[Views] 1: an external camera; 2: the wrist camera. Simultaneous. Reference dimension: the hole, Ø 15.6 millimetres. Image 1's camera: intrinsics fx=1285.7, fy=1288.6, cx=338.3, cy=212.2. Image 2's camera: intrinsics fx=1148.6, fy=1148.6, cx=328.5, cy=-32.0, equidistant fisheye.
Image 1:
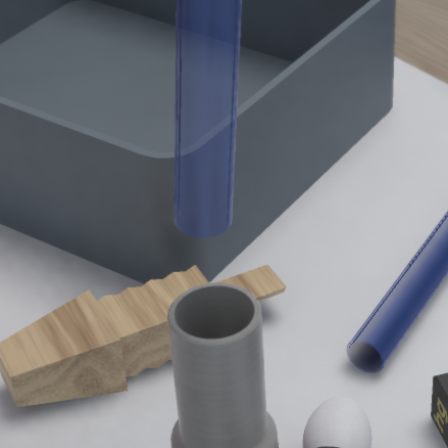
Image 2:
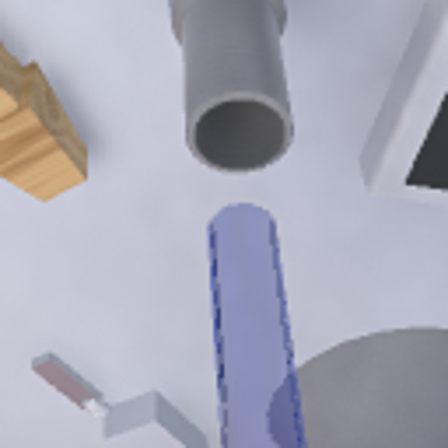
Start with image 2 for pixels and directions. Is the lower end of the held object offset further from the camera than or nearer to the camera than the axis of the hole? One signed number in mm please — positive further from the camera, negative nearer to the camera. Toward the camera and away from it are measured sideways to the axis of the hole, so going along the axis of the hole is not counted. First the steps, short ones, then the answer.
Image 2: tip at (241, 229), hole at (239, 135)
Image 1: tip at (202, 219), hole at (214, 311)
Let g be the gap along the axis, d the offset away from image 2's camera, and s the offset to the right in image 2
s ≈ -1.2 mm
In image 2 it looks 14.6 mm out along the axis: 0.65 g + 0.76 d = 14.6
In image 1 it looks -0.8 mm across the axis (right is positive): -0.99 d - 0.1 s = -0.8
Solving: g = 21.4 mm, d = 0.9 mm
So: +0.9

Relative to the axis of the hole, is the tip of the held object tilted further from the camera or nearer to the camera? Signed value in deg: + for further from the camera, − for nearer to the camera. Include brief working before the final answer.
If it were straight, the held object would be seen about 45° from end-on
It's seen about 40° from end-on
Its rear end leans 45 - 40 = 5° nearer to the camera, so its tip points further from the camera
So: +5

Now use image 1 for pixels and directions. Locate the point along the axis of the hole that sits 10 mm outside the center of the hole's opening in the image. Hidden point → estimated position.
(211, 271)

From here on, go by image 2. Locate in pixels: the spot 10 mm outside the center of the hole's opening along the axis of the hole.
(243, 175)

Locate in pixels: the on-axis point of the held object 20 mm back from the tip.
(250, 320)

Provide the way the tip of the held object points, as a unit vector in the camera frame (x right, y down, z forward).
[-0.12, -0.45, 0.88]

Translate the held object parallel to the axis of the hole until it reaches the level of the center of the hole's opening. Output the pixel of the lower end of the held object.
(233, 140)

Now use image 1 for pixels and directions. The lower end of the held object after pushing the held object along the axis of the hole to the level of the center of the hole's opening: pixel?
(210, 307)
